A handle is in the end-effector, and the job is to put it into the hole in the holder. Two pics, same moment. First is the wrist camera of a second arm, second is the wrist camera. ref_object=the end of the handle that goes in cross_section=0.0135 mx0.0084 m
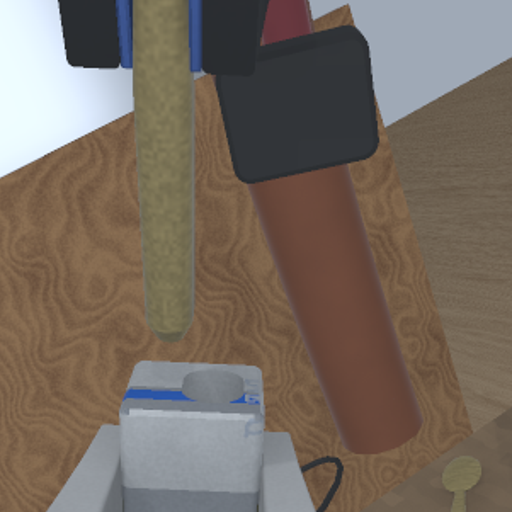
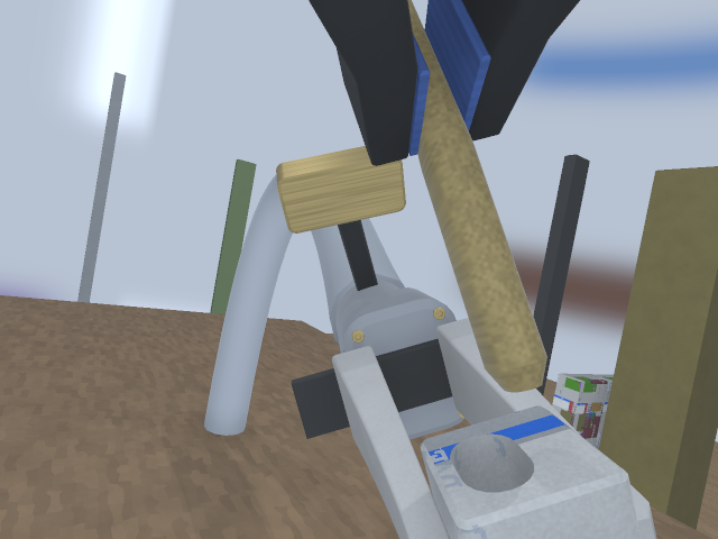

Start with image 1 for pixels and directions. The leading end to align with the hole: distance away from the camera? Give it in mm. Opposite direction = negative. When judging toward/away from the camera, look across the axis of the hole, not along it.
-0.6
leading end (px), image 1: (171, 329)

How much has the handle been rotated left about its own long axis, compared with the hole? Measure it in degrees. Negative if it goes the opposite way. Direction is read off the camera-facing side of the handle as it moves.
0

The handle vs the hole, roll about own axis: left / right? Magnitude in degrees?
0 deg
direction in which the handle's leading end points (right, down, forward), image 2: [0.26, 0.95, -0.18]
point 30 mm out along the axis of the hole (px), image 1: (218, 223)
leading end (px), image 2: (522, 387)
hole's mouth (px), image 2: (489, 460)
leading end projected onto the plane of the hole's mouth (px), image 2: (535, 446)

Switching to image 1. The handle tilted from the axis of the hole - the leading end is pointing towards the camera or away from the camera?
away

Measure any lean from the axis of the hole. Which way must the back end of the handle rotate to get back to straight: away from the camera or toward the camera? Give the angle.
Away from the camera, 17°
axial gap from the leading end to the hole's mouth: 10.7 mm
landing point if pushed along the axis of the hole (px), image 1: (170, 383)
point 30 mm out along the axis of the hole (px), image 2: (448, 287)
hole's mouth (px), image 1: (213, 385)
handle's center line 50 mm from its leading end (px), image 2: (433, 117)
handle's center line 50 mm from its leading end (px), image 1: (162, 24)

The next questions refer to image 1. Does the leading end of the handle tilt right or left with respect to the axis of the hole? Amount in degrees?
right, 1 deg

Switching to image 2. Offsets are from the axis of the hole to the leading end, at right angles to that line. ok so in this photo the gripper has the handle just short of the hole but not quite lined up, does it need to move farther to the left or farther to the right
farther to the left

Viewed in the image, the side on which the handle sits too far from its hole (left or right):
Right
